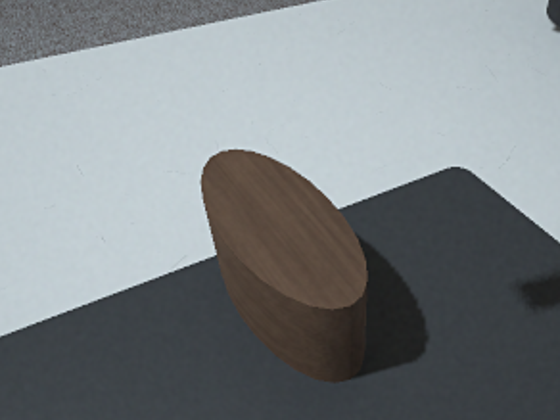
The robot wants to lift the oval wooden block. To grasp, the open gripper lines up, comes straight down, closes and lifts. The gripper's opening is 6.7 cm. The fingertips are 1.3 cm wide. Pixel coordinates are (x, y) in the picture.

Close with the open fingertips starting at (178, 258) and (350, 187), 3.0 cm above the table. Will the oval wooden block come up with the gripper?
Yes.
